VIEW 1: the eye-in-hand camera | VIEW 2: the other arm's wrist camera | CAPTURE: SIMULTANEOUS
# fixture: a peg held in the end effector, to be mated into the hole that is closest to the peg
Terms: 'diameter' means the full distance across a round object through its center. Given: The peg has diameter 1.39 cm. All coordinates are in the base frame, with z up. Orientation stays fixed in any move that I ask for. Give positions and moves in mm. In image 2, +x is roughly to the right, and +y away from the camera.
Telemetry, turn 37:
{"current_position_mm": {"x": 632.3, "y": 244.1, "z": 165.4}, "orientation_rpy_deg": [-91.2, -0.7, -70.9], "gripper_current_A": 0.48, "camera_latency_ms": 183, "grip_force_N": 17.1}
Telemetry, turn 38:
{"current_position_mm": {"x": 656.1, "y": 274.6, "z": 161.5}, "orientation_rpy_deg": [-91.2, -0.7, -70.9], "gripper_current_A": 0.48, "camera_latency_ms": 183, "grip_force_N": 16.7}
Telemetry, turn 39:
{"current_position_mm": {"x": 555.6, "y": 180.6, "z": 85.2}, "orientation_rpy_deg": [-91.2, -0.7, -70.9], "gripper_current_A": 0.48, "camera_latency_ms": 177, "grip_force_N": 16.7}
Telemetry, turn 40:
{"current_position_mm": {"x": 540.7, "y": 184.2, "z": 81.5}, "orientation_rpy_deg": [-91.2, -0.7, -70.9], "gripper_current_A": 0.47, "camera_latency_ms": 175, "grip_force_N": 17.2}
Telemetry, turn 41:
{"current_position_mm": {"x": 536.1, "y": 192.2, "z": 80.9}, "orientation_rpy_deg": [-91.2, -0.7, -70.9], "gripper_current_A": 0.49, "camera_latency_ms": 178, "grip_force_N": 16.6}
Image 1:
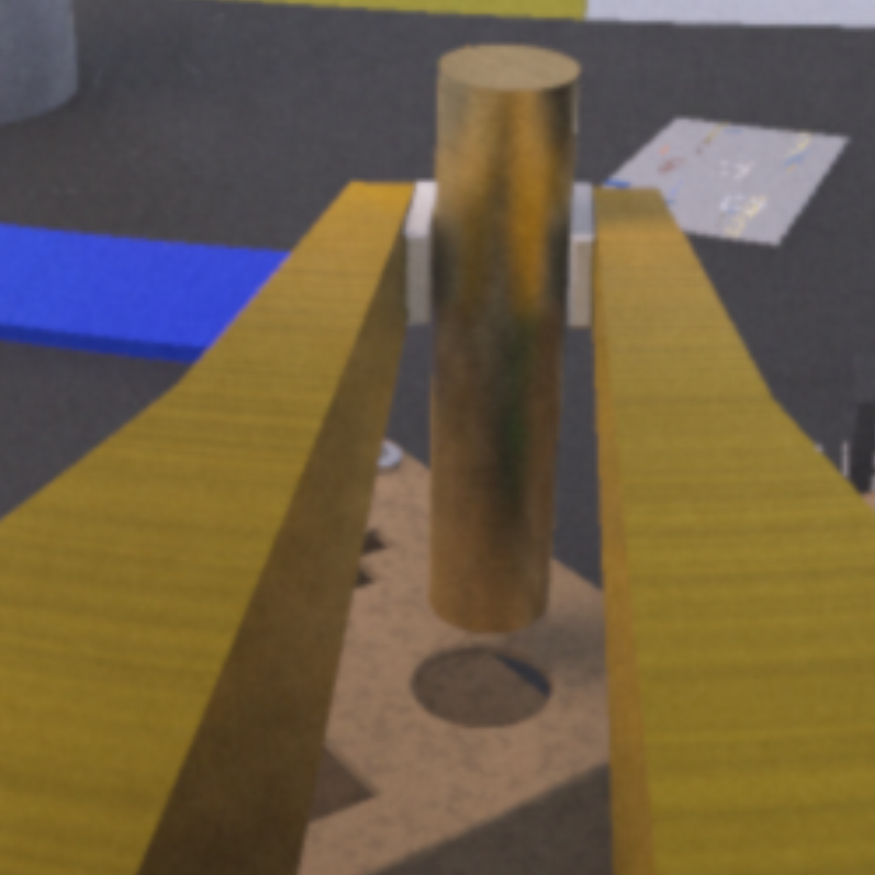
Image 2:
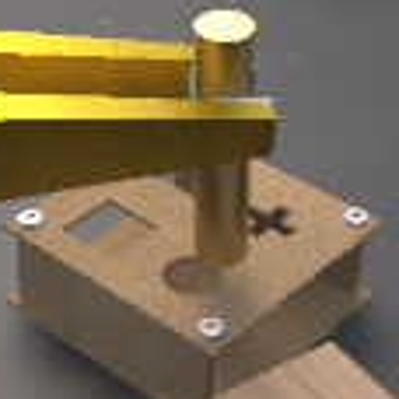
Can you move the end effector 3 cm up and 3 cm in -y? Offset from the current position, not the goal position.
{"x": 0.0, "y": -30.0, "z": 30.0}
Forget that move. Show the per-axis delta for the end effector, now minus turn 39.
{"x": -19.5, "y": 11.6, "z": -4.3}
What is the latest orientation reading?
[-91.2, -0.7, -70.9]
